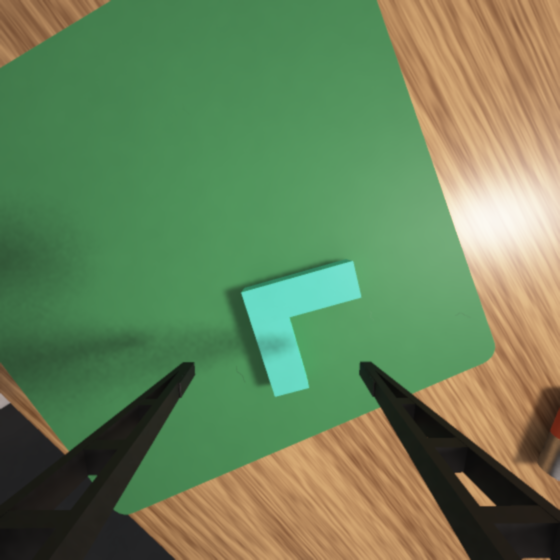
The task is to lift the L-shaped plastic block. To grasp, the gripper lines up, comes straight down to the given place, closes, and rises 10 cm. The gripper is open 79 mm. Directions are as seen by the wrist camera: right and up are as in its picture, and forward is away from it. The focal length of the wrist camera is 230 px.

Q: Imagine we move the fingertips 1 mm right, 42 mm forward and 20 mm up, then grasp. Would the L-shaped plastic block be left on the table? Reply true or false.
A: false

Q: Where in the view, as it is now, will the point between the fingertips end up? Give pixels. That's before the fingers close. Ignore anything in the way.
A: (280, 313)

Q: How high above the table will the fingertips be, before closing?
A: 6 mm

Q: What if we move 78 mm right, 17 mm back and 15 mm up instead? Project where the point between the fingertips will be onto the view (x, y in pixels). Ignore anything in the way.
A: (468, 348)
